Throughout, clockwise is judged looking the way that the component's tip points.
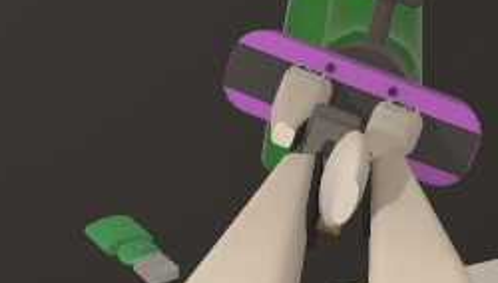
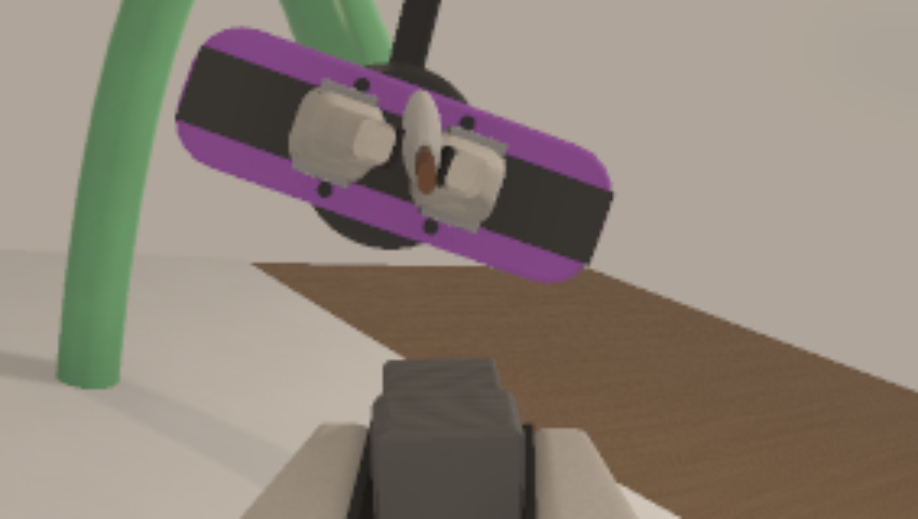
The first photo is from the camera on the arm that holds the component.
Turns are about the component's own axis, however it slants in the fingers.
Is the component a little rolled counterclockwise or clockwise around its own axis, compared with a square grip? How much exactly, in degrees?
Clockwise, 20°
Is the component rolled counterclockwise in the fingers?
No
